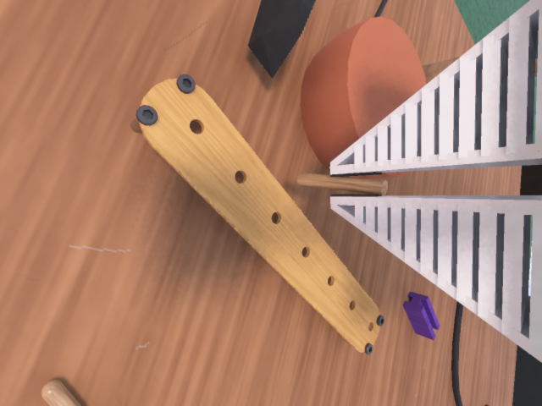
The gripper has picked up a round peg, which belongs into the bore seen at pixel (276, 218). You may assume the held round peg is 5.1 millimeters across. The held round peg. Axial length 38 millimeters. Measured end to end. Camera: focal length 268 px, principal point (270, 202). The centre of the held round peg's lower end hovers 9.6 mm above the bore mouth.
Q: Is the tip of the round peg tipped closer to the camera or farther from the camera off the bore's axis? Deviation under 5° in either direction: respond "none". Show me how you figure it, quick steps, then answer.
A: If it were straight, the round peg would be seen about 43° from end-on
It's seen about 50° from end-on
Its tail end leans 50 - 43 = 7° farther from the camera, so its tip points closer to the camera
Answer: closer
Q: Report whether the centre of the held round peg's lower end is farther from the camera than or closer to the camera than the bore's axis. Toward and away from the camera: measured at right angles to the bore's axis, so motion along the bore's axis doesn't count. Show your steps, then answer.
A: Tip at (297, 178), bore at (276, 218)
Gap along the axis ≈ 9.6 mm
Pushed straight in, it lands at (283, 179)
Its miss has a component of 7.7 px farther from the camera
Scale that way ≈ 1.7 px/mm
Offset = 7.7 / 1.7 = 4.5 mm
Answer: farther
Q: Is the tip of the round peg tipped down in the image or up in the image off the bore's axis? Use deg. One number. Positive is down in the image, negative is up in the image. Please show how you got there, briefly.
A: Tip at (297, 178)
30 mm back along its center line: (362, 185)
If it were straight, that would be at (356, 171)
The difference has a component of 13.1 px down in the image
At about 2.86 px/mm, that's 13.1 / 2.86 = 4.6 mm
Its tail end leans asin(4.6 / 30) = 9° that way, so its tip points up in the image
Answer: -9
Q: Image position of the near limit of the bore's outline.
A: (271, 218)
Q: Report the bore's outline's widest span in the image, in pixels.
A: 12
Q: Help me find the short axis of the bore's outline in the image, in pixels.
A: 10
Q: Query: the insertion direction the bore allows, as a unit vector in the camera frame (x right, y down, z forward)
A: [-0.60, 0.00, 0.80]
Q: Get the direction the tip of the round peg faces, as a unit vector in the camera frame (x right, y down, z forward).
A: [-0.70, -0.15, 0.70]
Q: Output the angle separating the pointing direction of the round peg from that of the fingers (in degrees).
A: 7
